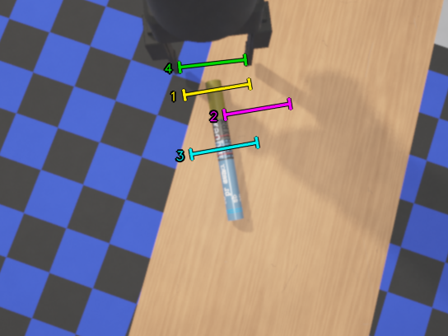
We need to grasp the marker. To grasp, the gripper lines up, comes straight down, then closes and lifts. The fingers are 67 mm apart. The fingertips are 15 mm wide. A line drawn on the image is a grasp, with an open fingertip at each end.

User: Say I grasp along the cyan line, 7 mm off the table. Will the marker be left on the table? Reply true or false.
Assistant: false
